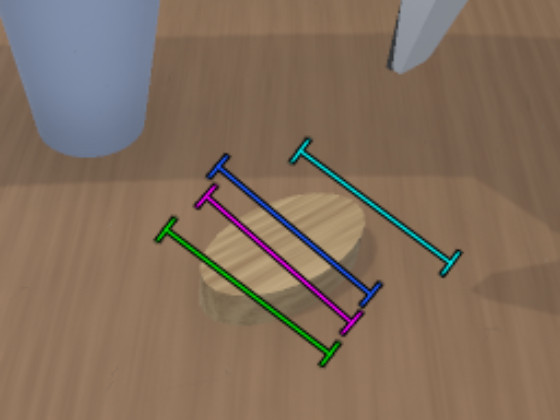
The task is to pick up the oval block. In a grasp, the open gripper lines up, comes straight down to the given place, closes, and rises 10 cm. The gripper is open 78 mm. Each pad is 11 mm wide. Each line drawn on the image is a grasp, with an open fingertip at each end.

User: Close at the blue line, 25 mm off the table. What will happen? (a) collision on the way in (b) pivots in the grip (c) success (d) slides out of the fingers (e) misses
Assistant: e
